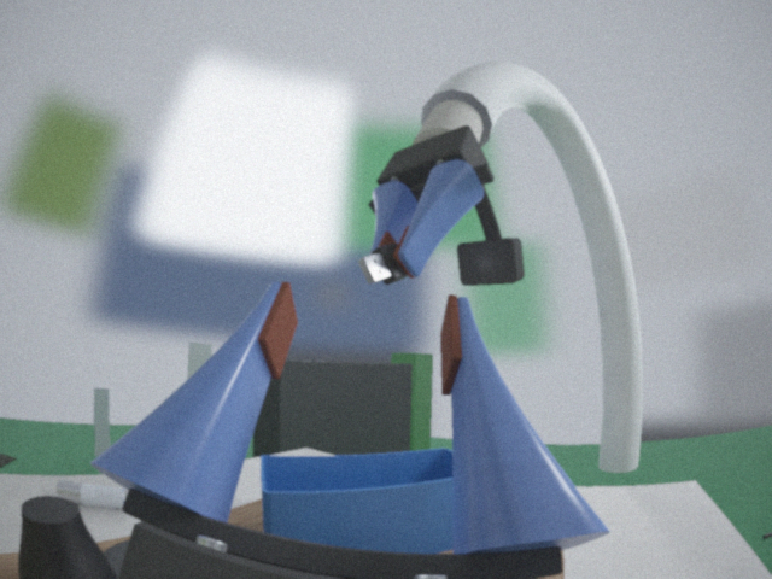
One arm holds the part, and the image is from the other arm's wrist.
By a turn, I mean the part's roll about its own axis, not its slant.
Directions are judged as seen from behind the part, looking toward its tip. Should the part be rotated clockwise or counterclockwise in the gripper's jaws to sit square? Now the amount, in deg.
Counterclockwise, 16°
